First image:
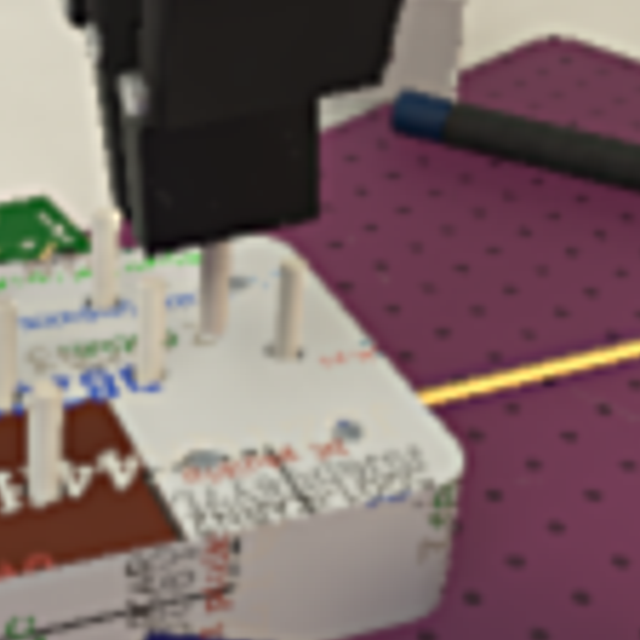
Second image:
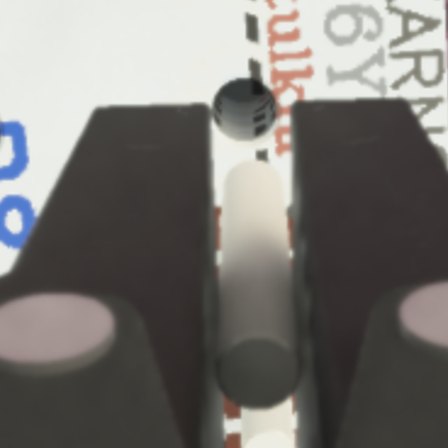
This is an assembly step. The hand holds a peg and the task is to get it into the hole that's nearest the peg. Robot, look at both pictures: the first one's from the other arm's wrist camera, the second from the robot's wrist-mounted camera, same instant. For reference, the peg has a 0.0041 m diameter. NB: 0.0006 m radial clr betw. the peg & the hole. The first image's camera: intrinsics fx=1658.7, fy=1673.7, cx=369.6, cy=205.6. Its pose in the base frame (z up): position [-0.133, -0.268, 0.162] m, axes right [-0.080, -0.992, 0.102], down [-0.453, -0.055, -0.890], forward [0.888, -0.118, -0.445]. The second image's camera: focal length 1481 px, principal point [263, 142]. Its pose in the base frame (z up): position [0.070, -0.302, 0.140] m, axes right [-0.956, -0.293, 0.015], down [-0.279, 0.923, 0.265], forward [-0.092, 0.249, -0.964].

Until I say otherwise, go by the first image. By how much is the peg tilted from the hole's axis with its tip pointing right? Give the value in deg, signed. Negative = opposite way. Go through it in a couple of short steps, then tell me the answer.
Tip at [211, 329]
10 mm back along its center line: [215, 264]
If it were straight, that would be at [215, 264]
The difference has a component of 0.5 px left
At about 7.58 px/mm, that's 0.5 / 7.58 = 0.1 mm
Its back end leans asin(0.1 / 10) = 1° that way, so its tip points right
So: 1

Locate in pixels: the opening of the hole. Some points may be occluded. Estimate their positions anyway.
[201, 457]

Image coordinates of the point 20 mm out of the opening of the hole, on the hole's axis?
[209, 335]

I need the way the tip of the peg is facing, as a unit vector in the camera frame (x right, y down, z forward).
[-0.10, 0.89, 0.45]

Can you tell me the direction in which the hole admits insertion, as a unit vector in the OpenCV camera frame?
[-0.10, 0.89, 0.45]

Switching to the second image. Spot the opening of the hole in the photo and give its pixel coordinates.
[244, 111]

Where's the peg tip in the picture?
[253, 188]

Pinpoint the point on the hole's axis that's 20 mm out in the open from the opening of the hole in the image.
[245, 182]

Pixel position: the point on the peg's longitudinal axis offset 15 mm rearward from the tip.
[255, 267]

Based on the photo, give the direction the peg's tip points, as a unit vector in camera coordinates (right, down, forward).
[-0.02, -0.27, 0.96]

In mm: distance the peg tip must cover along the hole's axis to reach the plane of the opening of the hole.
21.2 mm

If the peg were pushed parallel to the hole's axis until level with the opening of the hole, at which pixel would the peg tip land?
[250, 111]

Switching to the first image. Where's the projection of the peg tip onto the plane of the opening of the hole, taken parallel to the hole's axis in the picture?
[202, 459]

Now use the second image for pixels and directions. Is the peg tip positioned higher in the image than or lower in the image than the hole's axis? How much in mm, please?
0.0 mm

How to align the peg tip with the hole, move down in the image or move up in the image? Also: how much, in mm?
0.0 mm
